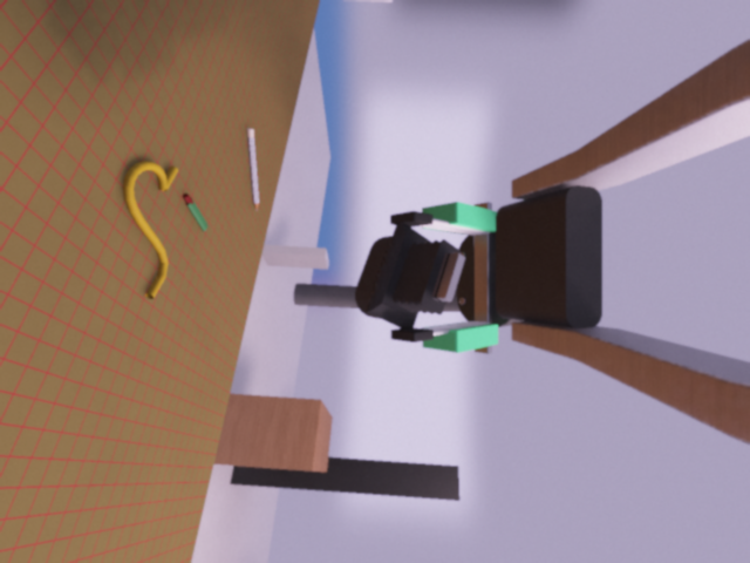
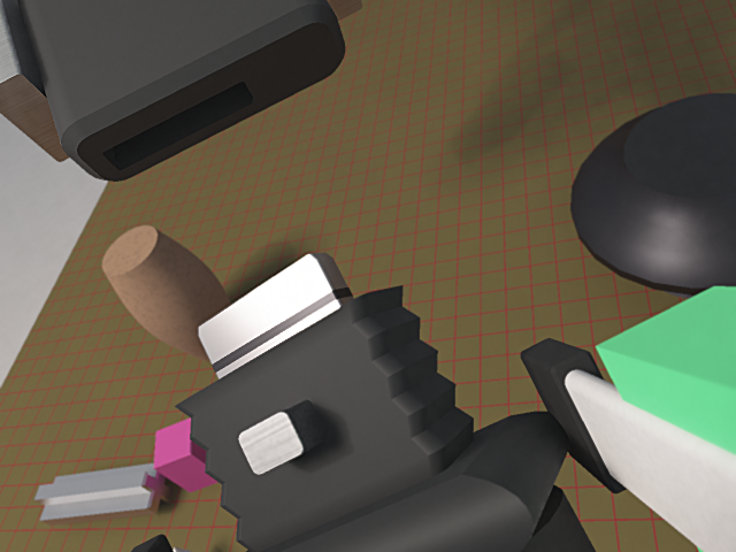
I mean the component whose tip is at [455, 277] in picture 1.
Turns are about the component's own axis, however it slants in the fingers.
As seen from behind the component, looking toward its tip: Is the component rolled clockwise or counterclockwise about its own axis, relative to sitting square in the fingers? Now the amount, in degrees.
23° counterclockwise
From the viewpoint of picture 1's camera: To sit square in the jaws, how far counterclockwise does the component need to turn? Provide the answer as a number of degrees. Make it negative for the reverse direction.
23
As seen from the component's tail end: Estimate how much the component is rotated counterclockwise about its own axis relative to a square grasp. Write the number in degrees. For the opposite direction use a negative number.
23
